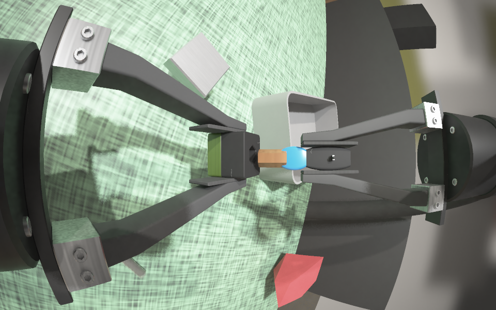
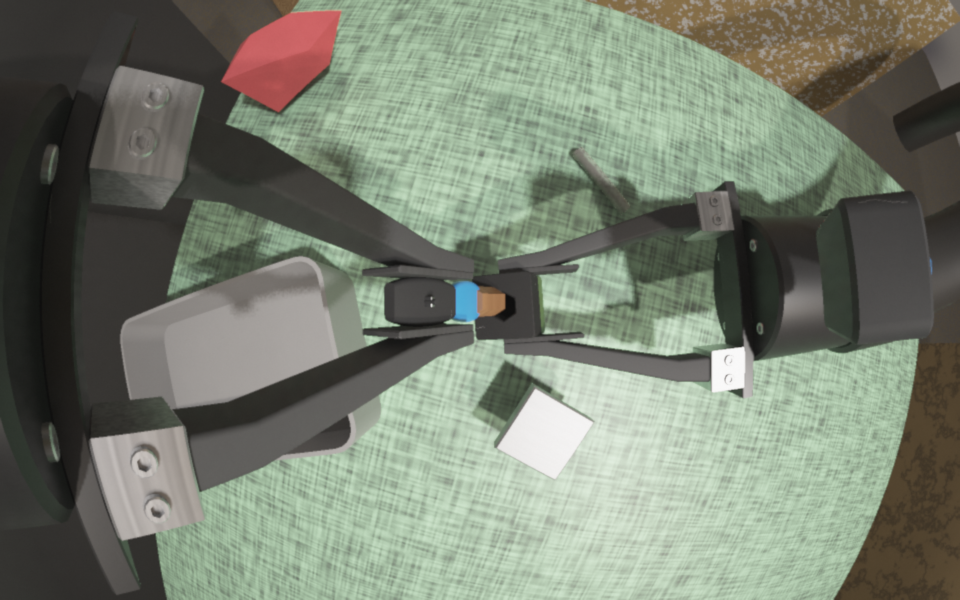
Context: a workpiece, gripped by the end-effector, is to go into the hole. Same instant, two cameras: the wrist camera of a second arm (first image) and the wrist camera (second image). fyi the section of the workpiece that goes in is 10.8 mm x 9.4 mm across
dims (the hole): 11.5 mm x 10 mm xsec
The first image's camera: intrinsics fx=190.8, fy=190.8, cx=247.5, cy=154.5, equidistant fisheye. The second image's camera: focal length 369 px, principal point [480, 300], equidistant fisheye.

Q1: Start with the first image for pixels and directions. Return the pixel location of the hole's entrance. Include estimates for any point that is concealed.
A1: [252, 154]
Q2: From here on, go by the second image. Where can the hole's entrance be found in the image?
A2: [502, 306]
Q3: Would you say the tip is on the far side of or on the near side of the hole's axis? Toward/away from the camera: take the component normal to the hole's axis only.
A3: Far side
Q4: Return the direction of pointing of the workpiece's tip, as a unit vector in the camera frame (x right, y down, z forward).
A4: [0.54, 0.00, 0.84]
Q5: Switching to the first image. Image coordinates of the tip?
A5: [258, 158]
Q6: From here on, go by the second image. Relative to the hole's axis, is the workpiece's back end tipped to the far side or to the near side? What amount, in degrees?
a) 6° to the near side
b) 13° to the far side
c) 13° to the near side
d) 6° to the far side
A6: b
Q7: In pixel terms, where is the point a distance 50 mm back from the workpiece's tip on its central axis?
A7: [402, 301]
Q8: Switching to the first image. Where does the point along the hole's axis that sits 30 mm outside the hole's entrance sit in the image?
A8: [304, 154]
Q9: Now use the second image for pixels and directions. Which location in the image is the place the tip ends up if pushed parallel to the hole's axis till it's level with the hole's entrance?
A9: [497, 301]
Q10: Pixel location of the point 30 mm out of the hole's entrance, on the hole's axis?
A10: [475, 305]
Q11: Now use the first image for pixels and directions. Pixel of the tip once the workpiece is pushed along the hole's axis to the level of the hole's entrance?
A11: [254, 158]
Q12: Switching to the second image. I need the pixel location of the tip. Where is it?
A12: [494, 301]
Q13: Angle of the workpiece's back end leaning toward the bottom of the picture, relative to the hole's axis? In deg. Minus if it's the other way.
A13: 1
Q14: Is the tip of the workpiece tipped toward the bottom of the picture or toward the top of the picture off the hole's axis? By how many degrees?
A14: Up, 1°
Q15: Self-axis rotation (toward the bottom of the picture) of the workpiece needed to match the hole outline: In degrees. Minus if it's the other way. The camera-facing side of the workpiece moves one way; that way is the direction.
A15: -4
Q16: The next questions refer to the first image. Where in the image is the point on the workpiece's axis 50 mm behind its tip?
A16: [341, 158]
